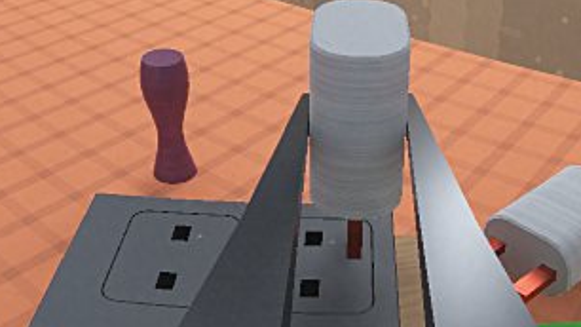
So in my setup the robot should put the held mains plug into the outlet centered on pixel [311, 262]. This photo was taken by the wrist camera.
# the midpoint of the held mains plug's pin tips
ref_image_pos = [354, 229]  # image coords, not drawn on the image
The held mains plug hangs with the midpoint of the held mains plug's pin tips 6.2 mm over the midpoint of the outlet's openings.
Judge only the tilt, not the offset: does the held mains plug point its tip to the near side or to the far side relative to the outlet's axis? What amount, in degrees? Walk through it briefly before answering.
If it were straight, the held mains plug would be seen about 52° from end-on
It's seen about 52° from end-on
Its top leans 52 - 52 = 0°
Final answer: 0 degrees
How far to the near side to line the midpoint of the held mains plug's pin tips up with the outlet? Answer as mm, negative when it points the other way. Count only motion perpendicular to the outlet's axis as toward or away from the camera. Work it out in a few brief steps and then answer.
Tip at [354, 229], outlet at [311, 262]
Gap along the axis ≈ 6.2 mm
Pushed straight in, it lands at [354, 245]
Its miss has a component of 15.9 px to the far side
Scale that way ≈ 2.2 px/mm
Offset = 15.9 / 2.2 = 7.2 mm
Final answer: 7.2
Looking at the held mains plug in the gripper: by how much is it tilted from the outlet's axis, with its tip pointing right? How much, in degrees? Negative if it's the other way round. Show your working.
Tip at [354, 229]
50 mm back along its center line: [358, 73]
If it were straight, that would be at [353, 73]
The difference has a component of 4.9 px right
At about 3.95 px/mm, that's 4.9 / 3.95 = 1.2 mm
Its top leans asin(1.2 / 50) = 1° that way, so its tip points left
Final answer: -1
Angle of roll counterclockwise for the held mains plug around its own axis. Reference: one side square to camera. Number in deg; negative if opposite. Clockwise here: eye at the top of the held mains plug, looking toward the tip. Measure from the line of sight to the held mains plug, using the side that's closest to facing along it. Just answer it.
1
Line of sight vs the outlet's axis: 50 degrees
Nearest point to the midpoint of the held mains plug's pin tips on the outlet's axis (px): [310, 245]
